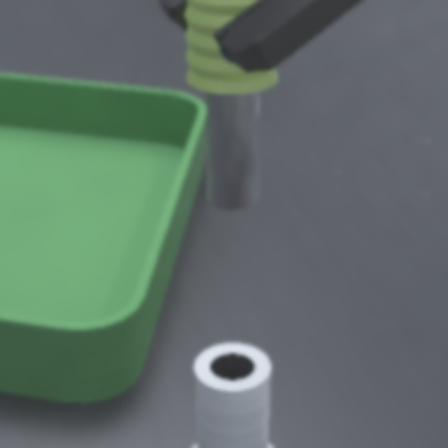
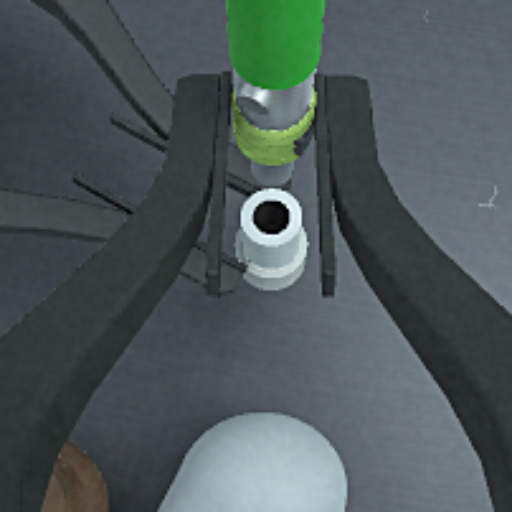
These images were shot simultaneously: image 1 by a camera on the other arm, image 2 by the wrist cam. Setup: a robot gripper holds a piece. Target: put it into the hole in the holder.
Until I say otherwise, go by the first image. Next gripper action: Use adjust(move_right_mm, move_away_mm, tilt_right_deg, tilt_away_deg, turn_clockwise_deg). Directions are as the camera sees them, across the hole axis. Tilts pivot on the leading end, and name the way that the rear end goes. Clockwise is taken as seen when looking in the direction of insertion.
adjust(0.0, -0.1, 0, 0, 0)
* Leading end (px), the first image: (232, 198)
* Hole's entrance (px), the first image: (232, 366)
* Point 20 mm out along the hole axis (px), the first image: (232, 243)
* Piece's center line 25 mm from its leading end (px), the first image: (232, 4)
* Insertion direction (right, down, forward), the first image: [0.00, 0.91, 0.42]
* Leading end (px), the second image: (272, 167)
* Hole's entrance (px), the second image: (271, 217)
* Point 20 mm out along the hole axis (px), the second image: (271, 181)
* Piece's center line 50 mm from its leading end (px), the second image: (275, 15)
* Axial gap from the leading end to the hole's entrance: 26.4 mm
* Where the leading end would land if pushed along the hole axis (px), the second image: (272, 217)
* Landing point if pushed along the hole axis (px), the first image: (232, 366)

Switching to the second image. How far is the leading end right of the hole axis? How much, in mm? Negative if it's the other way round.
0.1

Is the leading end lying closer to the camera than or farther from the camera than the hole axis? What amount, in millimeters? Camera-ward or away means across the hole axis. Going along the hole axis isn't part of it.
0.0 mm
